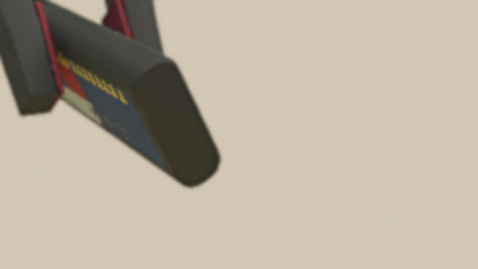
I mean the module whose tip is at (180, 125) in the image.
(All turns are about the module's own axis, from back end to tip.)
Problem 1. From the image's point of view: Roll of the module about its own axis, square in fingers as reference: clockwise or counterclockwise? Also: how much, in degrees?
28° counterclockwise

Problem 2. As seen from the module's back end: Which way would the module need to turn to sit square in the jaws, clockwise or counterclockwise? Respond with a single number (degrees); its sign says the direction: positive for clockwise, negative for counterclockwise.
-28
